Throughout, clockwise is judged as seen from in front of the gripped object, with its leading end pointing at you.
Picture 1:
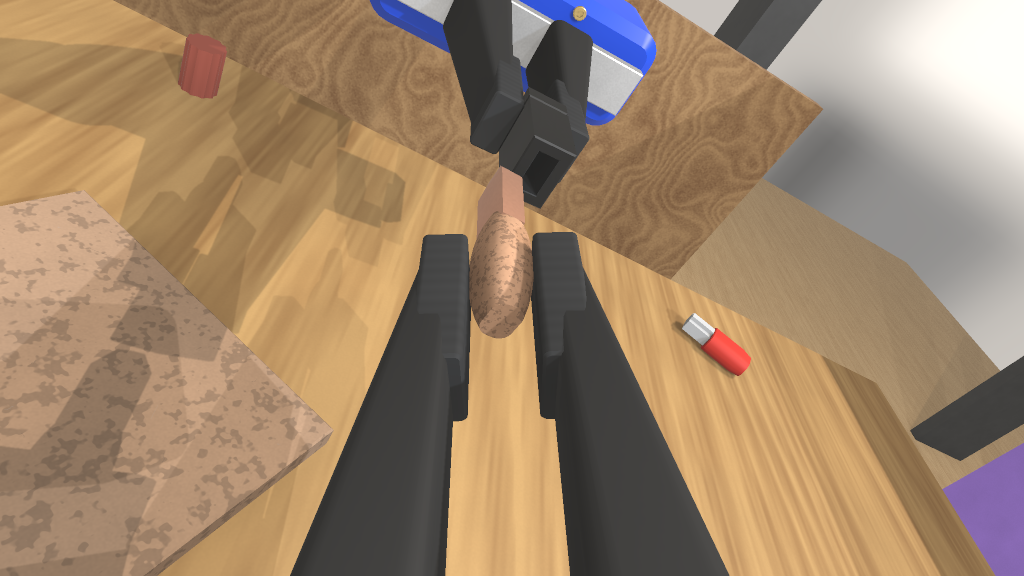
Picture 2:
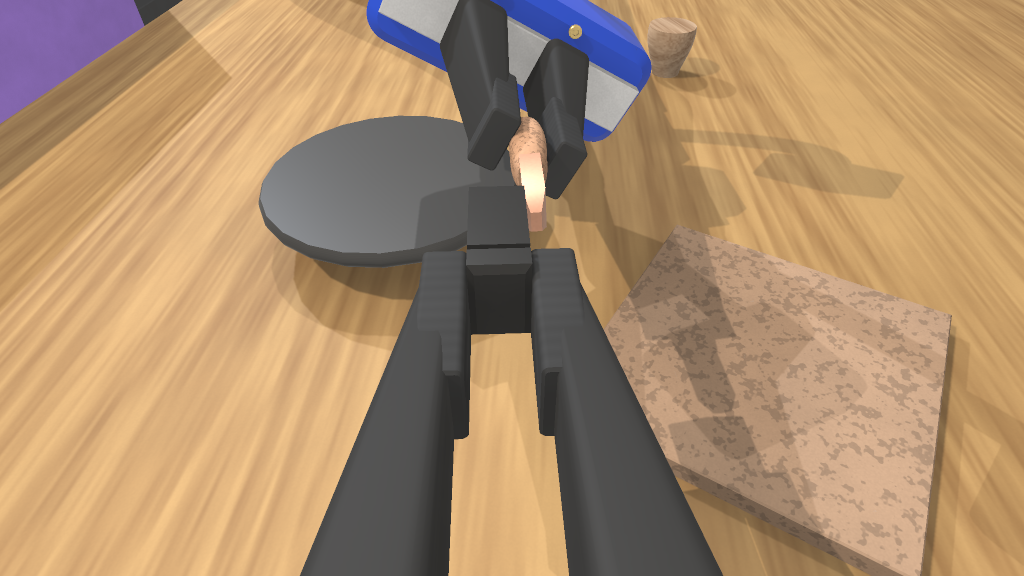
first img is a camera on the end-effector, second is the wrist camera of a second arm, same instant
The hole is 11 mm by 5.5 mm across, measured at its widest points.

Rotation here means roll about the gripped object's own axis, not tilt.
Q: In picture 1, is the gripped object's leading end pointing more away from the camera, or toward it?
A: away
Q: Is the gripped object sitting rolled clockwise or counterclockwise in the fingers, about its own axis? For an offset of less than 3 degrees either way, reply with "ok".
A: counterclockwise
